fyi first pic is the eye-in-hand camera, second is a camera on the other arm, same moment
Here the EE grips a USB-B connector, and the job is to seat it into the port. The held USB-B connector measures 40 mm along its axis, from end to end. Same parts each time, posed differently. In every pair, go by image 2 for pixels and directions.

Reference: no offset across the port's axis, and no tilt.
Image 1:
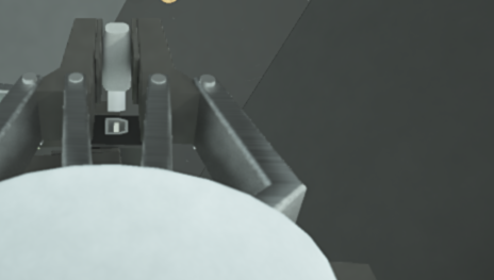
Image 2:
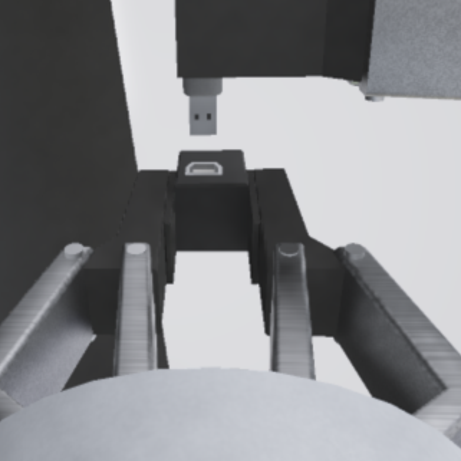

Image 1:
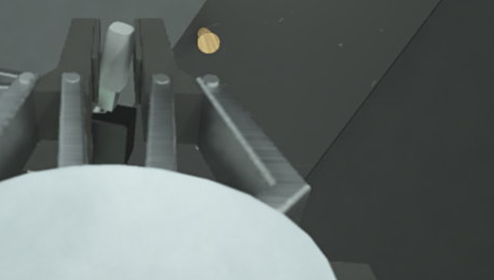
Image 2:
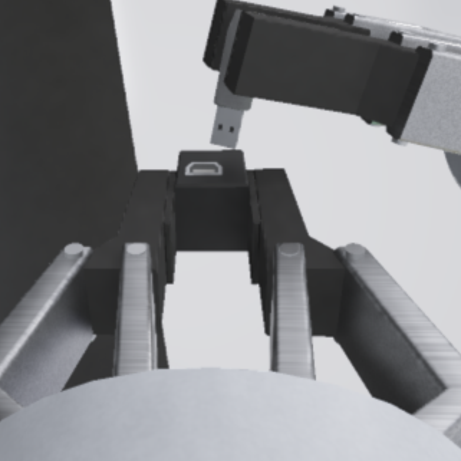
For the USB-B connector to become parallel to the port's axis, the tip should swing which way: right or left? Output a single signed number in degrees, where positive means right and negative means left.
12
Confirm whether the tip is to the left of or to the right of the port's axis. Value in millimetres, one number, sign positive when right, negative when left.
6
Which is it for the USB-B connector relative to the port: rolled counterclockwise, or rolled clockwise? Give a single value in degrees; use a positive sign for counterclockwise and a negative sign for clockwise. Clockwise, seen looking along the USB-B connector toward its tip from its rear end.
-10
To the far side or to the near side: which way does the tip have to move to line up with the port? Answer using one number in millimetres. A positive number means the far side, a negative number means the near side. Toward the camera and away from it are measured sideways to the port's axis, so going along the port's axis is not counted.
-6
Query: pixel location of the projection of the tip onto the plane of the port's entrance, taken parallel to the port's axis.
(223, 160)
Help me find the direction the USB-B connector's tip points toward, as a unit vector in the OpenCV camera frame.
[-0.18, 0.95, 0.26]
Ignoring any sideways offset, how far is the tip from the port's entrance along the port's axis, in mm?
5 mm

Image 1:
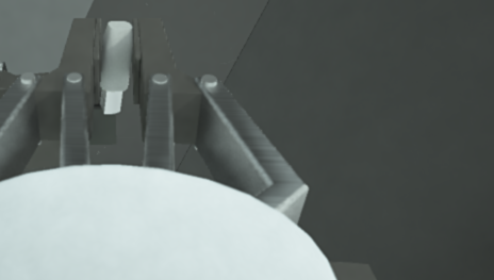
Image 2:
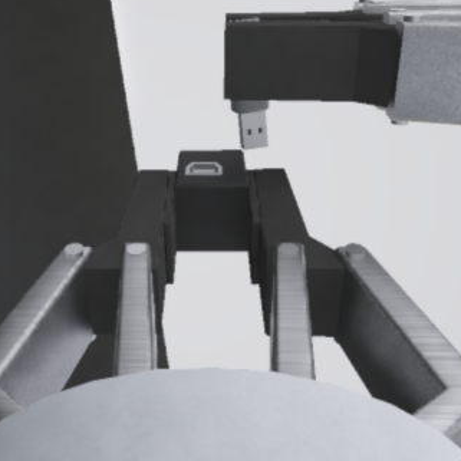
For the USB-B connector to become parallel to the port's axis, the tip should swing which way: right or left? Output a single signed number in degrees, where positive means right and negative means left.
-6
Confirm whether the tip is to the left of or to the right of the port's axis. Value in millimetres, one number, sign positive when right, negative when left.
15
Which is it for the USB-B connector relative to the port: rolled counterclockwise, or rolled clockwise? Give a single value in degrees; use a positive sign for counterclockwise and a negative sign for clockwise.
13
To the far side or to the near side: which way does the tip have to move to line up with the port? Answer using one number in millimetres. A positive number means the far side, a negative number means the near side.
-16
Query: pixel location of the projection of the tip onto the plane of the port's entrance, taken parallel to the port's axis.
(253, 150)
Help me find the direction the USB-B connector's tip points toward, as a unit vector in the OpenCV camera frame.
[0.12, 0.96, 0.27]
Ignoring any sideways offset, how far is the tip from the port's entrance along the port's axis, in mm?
1 mm

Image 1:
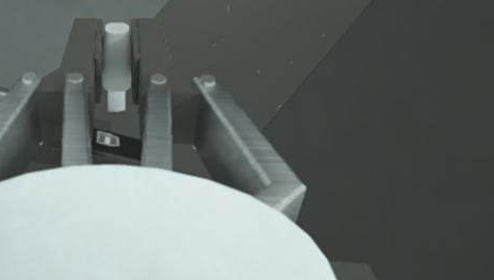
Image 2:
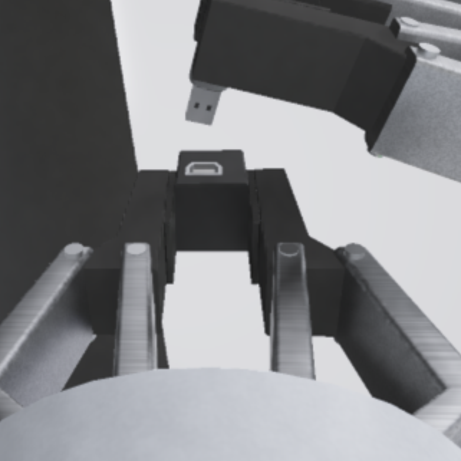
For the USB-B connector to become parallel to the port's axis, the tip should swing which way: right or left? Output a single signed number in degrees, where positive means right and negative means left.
14
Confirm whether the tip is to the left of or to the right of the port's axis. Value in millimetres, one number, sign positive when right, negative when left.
-1
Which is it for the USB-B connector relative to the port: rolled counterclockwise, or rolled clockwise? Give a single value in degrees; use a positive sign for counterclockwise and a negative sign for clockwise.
2
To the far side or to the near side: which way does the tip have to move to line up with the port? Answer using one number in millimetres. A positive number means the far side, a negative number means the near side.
0
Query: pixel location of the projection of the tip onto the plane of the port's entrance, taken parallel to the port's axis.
(199, 168)
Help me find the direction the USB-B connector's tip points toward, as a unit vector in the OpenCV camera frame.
[-0.20, 0.77, 0.60]
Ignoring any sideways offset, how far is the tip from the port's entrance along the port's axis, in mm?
16 mm
